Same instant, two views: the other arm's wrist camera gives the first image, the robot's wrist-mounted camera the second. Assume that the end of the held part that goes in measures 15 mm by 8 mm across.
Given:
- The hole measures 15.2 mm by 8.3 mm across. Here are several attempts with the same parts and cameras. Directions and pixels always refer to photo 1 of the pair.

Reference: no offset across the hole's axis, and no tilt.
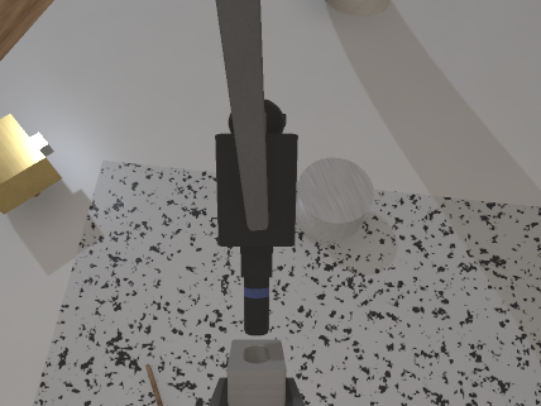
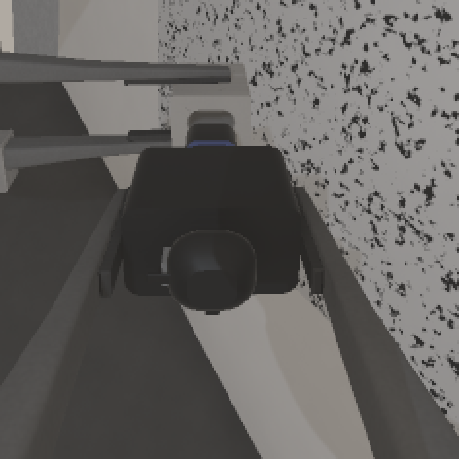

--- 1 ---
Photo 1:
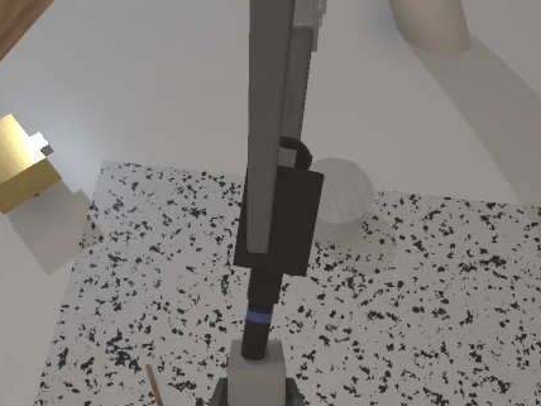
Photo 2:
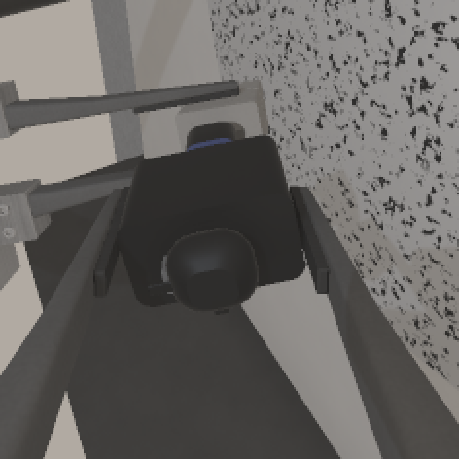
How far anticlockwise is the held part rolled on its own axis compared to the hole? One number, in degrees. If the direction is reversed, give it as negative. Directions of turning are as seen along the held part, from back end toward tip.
1
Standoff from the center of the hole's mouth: 1 mm

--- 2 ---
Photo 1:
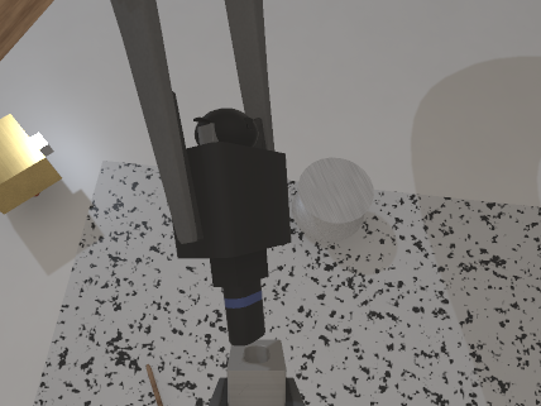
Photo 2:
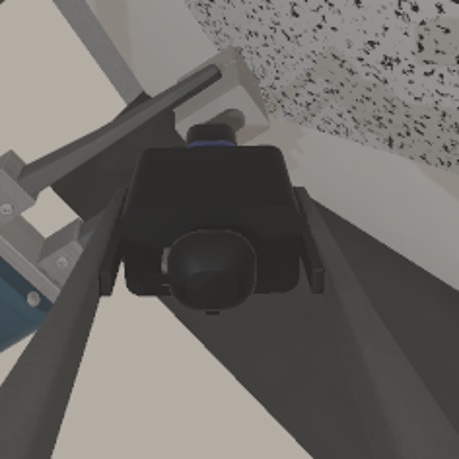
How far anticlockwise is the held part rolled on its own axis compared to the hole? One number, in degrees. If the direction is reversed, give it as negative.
-33
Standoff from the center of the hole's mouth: 7 mm

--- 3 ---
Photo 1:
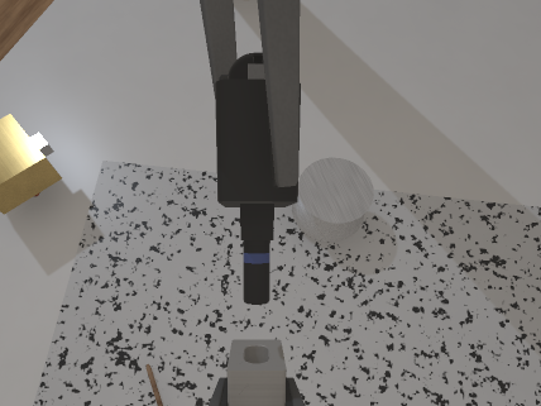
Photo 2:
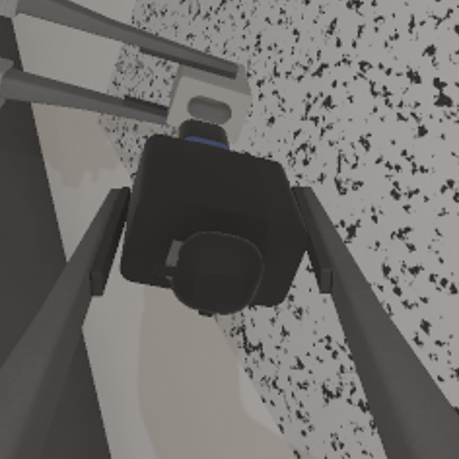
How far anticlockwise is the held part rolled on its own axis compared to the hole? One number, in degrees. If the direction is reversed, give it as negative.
2
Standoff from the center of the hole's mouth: 20 mm

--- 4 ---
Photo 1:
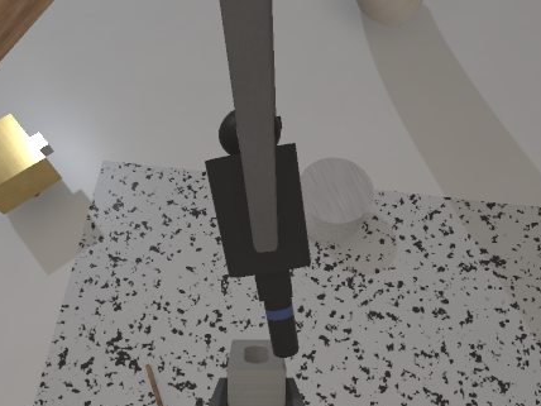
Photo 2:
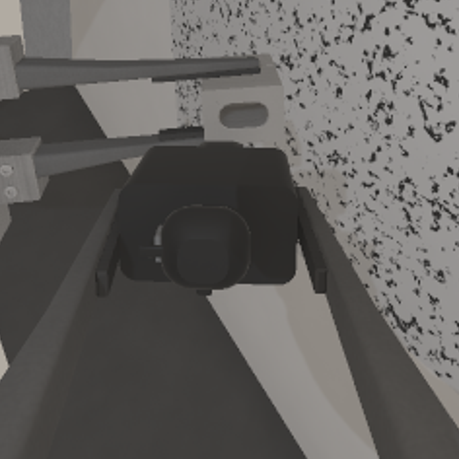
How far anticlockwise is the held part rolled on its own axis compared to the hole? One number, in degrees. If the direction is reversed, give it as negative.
-4
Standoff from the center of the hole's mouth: 6 mm
